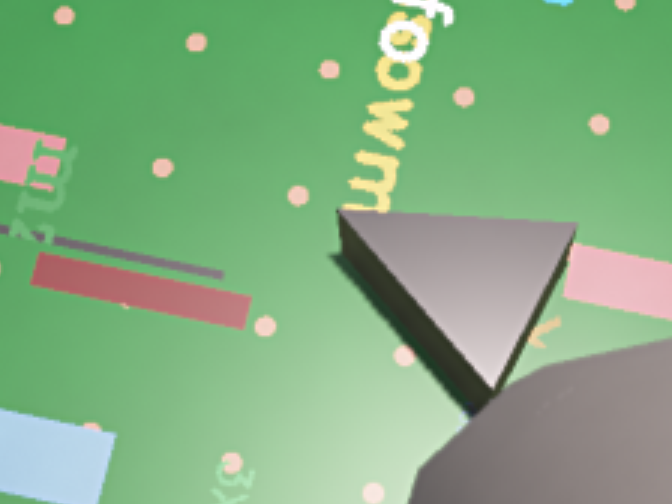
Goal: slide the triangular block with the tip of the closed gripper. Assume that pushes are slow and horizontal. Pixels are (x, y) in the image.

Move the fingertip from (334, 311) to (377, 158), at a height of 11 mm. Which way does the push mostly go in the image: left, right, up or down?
up

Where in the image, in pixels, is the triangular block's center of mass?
(466, 293)

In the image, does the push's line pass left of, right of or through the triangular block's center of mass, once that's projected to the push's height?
Left of it

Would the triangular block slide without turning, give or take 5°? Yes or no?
No
